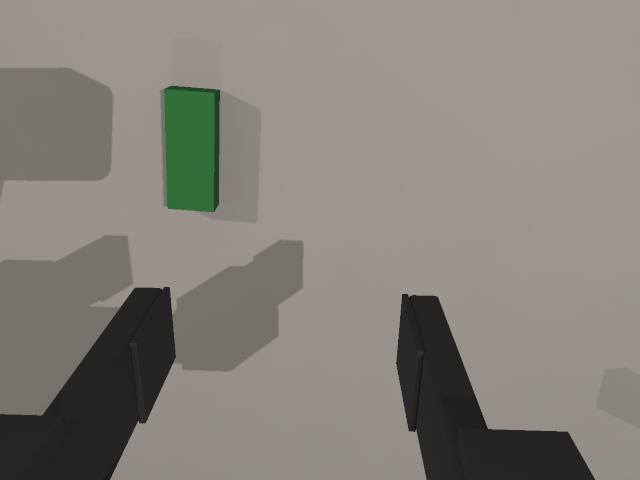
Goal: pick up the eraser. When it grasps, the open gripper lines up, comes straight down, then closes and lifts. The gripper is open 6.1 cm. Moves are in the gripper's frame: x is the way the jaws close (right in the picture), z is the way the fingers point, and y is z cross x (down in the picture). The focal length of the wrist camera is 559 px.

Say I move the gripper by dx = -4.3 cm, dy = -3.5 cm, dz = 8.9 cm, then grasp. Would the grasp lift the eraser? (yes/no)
no
